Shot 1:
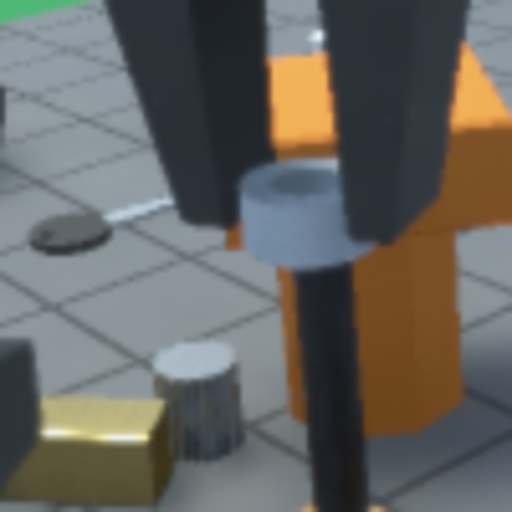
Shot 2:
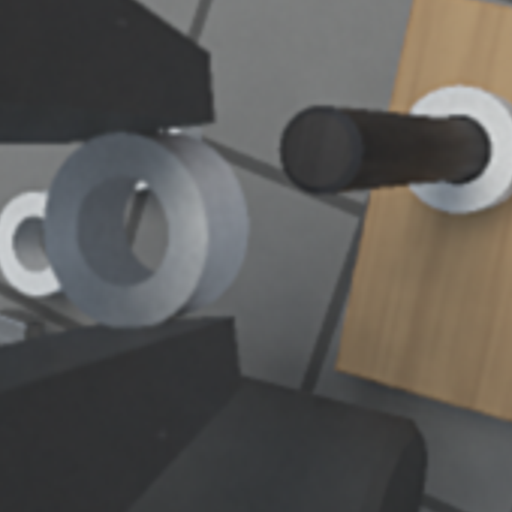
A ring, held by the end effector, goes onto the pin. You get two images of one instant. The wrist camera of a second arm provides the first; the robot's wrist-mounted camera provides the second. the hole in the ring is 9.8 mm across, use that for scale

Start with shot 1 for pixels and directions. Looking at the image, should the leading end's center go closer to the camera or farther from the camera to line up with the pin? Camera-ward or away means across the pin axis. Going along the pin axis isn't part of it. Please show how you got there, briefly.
Shot 1: leading end at (310, 241), pin at (319, 238)
Shot 2: leading end at (167, 223), pin at (317, 150)
Let g be the gap along the axis, d the offset away from shot 1's camera, and s the offset to the right in shot 1
s ≈ -1.2 mm
In shot 1 it looks -0.4 mm out along the axis: 0.92 g + 0.39 d = -0.4
In shot 2 it looks 14.2 mm out along the axis: 0.38 g - 0.78 d - 0.49 s = 14.2
Solving: g = 5.8 mm, d = -14.6 mm
So: farther
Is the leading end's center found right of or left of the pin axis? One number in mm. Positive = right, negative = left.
-1.2
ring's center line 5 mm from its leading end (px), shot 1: (308, 205)
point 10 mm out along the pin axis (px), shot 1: (314, 170)
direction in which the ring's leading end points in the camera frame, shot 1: [0.05, 0.94, 0.35]
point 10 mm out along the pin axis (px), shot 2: (272, 150)
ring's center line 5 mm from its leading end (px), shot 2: (140, 228)
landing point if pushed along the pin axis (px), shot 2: (196, 219)
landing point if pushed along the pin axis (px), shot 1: (314, 282)
